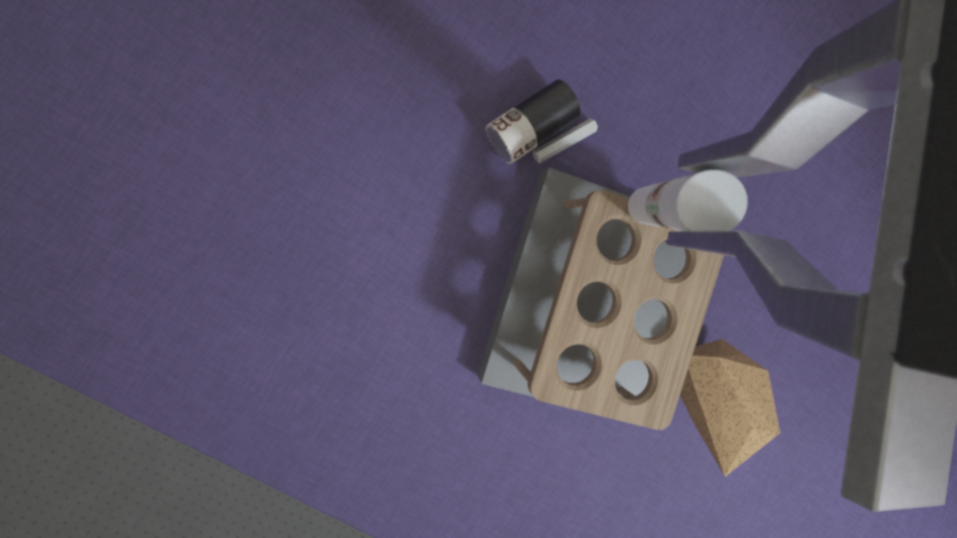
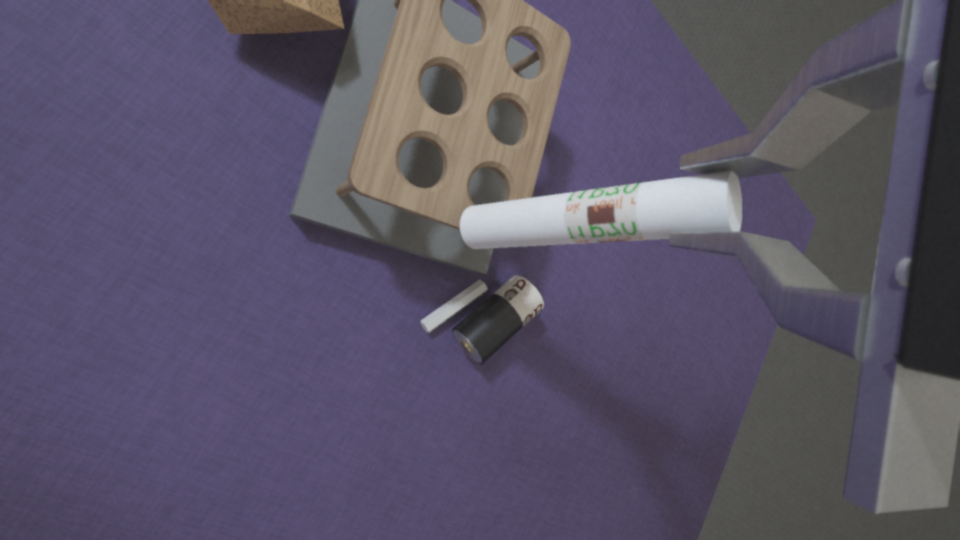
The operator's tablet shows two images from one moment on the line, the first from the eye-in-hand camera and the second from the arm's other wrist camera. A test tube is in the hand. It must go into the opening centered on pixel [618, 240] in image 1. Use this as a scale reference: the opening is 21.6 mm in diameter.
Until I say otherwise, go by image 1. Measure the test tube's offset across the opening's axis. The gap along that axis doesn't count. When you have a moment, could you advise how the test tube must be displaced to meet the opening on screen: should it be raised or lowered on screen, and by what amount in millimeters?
Lowered, 17.1 mm
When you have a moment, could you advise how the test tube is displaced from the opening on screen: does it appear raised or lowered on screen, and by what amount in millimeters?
Raised, 17.1 mm
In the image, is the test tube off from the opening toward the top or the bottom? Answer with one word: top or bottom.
top
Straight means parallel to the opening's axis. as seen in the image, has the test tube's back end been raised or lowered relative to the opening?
it's been lowered.
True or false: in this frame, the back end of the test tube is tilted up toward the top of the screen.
False
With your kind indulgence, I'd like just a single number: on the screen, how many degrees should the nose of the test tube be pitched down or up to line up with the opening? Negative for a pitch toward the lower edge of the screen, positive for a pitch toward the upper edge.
-2°
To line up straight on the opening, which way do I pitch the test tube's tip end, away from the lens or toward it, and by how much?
Toward the lens, 21°
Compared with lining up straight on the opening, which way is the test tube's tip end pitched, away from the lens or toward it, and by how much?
Away from the lens, 21°
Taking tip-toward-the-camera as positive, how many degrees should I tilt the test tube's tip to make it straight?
21 degrees
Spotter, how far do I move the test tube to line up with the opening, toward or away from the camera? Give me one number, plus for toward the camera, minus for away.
+12.7 mm
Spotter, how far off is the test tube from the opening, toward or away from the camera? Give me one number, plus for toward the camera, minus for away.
-12.7 mm
